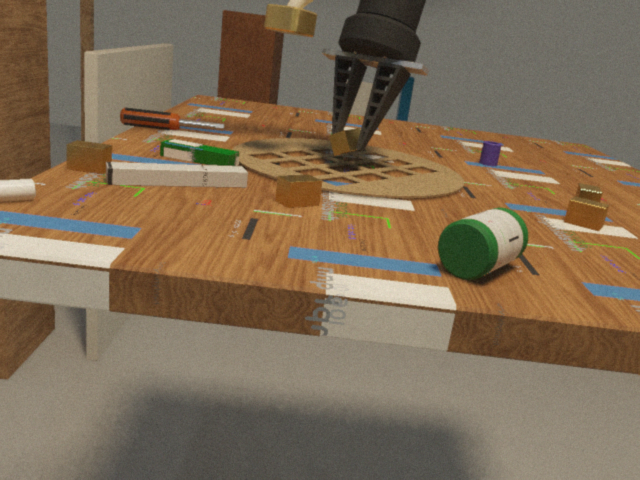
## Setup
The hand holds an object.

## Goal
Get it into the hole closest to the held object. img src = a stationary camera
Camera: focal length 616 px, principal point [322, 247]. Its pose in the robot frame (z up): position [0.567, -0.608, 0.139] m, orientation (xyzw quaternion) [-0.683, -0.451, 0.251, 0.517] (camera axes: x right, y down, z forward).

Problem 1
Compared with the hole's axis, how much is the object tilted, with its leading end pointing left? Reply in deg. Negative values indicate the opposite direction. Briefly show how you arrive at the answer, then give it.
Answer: Leading end at [349, 151]
20 mm back along its center line: [345, 132]
If it were straight, that would be at [352, 132]
The difference has a component of 7.6 px left
At about 0.98 px/mm, that's 7.6 / 0.98 = 7.8 mm
Its rear end leans asin(7.8 / 20) = 23° that way, so its leading end points right
So: -23
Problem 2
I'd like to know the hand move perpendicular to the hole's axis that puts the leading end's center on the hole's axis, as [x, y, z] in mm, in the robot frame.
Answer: [1.2, -5.2, 0.0]
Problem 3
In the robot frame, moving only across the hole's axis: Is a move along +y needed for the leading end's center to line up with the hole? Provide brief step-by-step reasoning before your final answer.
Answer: Move right ≈ -3.8 mm, along [0.53, 0.85, 0.00]
Move farther from the camera ≈ -3.7 mm, along [-0.85, 0.53, 0.00]
y: -3.8 × 0.85 + -3.7 × 0.53 = -5.2 mm
So: no
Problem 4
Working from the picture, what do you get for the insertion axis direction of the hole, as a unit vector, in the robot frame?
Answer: [0.00, 0.00, -1.00]
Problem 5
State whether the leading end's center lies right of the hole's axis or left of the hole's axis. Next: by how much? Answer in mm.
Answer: 3.8 mm right
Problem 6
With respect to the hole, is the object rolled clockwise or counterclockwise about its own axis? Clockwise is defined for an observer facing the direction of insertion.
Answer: counterclockwise
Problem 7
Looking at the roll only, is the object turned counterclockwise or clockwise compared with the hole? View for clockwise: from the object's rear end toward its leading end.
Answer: counterclockwise
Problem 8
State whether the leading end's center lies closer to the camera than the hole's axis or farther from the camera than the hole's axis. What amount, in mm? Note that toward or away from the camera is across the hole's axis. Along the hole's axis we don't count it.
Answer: Hard to tell from this view: probably between 3.0 mm closer and 17.0 mm farther. A closer look or another angle would help.
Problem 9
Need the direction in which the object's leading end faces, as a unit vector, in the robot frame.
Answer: [0.37, 0.22, -0.90]
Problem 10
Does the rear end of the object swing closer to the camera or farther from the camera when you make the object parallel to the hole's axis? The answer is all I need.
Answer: closer
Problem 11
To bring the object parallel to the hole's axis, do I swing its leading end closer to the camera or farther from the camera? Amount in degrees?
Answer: 13° farther
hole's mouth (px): [344, 167]
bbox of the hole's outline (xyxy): [323, 163, 364, 172]
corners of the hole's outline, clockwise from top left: [323, 166], [346, 163], [364, 169], [341, 172]
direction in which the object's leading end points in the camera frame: [0.26, 0.96, 0.11]
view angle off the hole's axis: 78°
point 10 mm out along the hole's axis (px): [345, 158]
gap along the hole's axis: 16.4 mm
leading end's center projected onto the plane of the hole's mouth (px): [347, 167]
